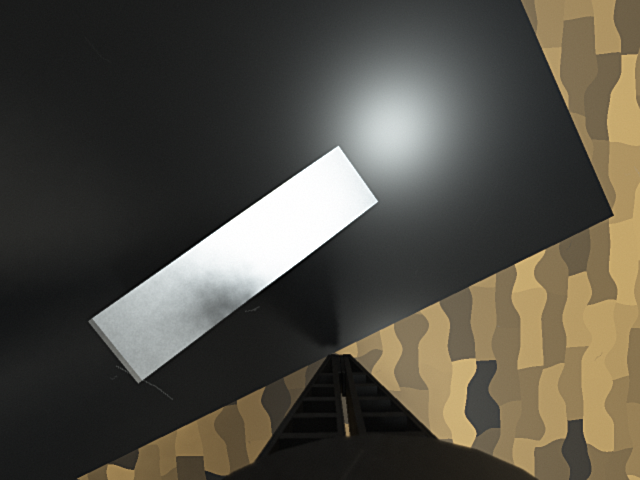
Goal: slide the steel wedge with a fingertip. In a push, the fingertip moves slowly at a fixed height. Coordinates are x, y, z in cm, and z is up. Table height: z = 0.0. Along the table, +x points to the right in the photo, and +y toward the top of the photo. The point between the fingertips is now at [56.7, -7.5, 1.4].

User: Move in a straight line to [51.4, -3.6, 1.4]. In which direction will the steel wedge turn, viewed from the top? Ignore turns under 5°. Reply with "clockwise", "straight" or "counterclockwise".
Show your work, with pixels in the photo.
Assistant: The push goes from [339, 365] to [216, 279].
In the photo, it goes mostly left.
The center of mass is at [218, 276].
The push's line passes through the center of mass.
Pushing left, through the center of mass, slides it with almost no turn.
Answer: straight
